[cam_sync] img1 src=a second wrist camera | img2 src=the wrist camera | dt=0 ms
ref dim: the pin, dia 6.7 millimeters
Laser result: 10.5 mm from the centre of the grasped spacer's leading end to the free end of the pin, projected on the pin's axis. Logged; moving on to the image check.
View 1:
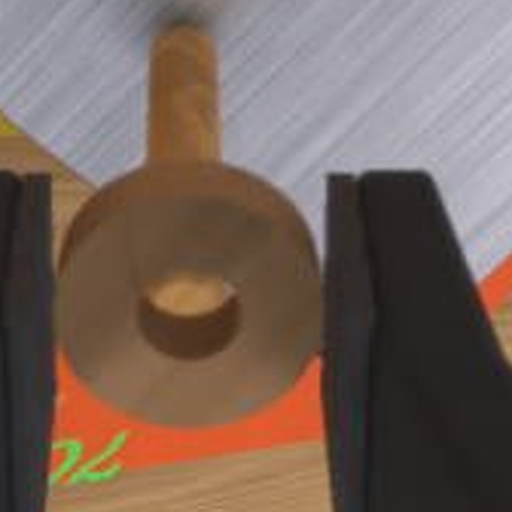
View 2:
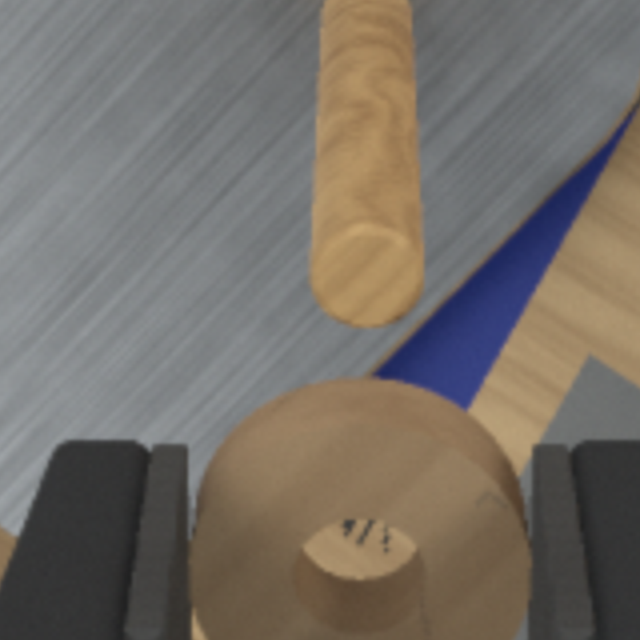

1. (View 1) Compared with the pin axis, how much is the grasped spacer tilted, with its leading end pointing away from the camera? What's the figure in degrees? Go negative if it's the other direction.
0
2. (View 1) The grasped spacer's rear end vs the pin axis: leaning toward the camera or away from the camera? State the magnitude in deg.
0°
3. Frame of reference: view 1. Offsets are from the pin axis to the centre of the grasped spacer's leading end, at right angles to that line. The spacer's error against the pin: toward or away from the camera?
Toward
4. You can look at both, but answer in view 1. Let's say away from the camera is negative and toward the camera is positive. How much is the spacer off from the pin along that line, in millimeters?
+10.1 mm
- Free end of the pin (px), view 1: (183, 314)
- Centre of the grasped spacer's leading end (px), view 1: (188, 272)
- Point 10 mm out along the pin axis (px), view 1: (183, 388)
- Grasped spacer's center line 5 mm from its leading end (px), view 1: (188, 310)
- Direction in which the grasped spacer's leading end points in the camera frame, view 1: [0.00, -0.38, 0.92]
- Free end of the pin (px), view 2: (367, 280)
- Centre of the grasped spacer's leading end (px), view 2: (360, 523)
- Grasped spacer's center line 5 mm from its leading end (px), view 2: (359, 570)
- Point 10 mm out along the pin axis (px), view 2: (367, 357)
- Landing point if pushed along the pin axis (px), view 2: (360, 434)
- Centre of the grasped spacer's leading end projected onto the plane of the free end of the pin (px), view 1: (188, 199)
